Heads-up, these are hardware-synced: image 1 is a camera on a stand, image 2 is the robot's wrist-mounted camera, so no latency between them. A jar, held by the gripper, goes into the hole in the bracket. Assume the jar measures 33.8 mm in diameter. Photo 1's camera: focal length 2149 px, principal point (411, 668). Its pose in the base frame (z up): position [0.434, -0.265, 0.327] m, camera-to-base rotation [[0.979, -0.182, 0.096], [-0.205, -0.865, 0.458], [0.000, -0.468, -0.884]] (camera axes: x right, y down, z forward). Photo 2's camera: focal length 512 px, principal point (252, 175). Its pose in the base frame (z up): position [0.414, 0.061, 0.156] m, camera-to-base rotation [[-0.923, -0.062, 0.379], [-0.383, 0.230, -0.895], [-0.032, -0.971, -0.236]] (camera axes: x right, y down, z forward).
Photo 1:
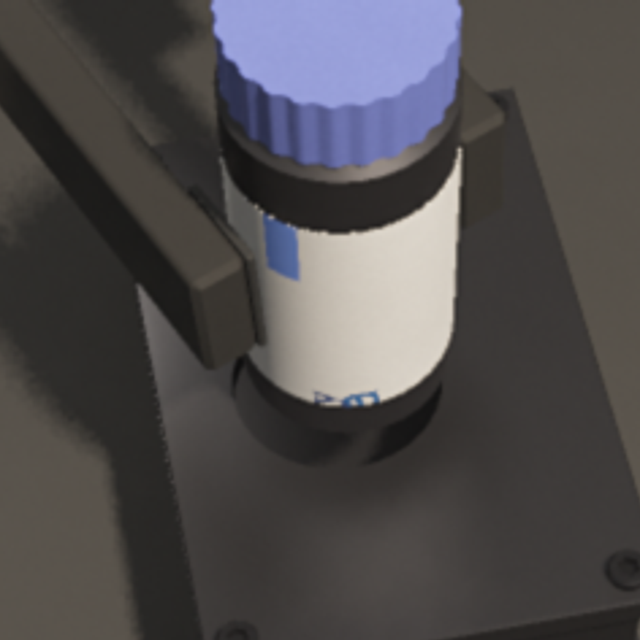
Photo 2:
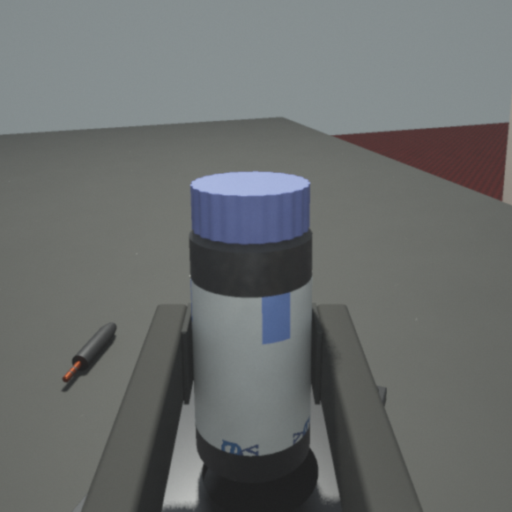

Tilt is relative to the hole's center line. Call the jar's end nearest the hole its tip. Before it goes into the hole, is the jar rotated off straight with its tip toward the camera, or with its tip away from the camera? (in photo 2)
It's rotated with its tip toward the camera.
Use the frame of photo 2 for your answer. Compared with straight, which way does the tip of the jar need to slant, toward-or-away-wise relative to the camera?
Away from the camera
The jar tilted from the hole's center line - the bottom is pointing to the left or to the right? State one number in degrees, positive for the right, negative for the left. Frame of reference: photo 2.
-1
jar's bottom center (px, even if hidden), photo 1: (346, 350)
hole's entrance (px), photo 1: (337, 380)
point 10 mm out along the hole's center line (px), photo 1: (335, 344)
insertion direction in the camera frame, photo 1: [0.00, 0.47, 0.88]
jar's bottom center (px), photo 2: (253, 444)
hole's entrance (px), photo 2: (260, 467)
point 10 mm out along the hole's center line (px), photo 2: (259, 439)
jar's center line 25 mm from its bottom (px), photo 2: (252, 368)
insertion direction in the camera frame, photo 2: [0.03, 0.97, 0.24]
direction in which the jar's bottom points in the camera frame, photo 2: [0.01, 0.98, 0.19]
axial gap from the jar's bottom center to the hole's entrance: 8 mm
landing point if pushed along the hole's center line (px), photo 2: (253, 466)
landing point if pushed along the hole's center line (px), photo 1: (348, 377)
